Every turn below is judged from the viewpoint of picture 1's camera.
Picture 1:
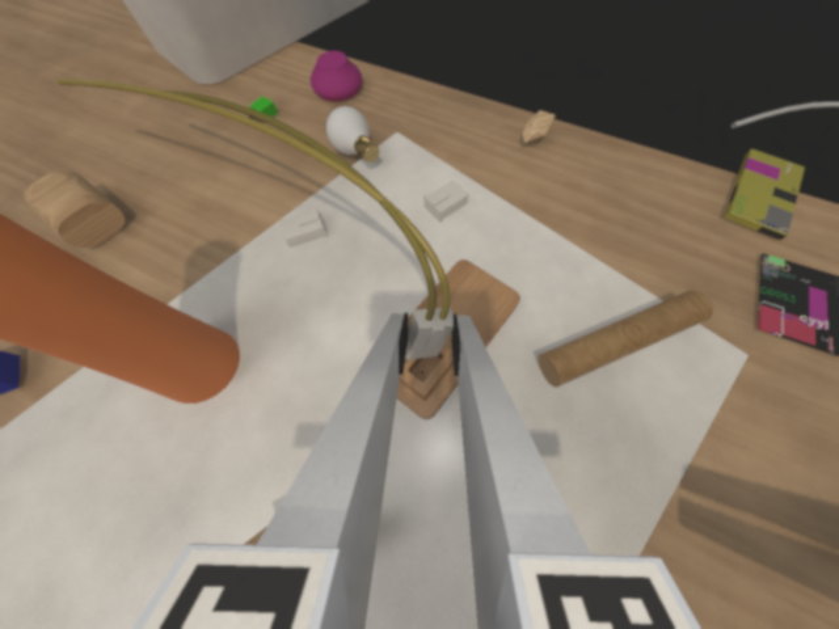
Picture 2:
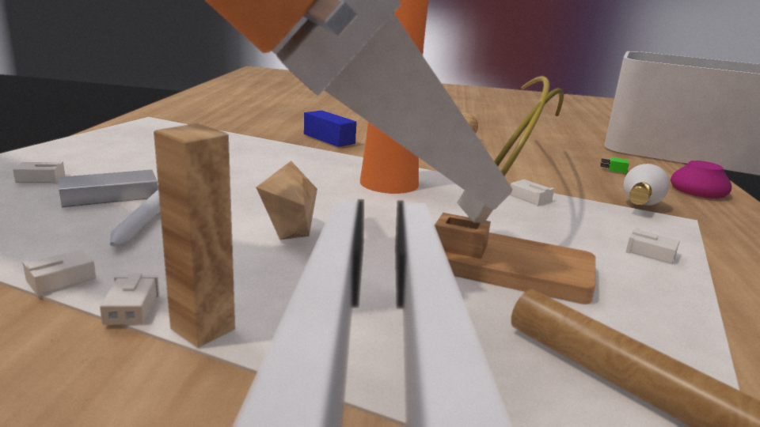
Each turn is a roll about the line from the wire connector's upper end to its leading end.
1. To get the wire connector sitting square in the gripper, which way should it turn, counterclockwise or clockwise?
Clockwise
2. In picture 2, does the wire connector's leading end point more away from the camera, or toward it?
Away
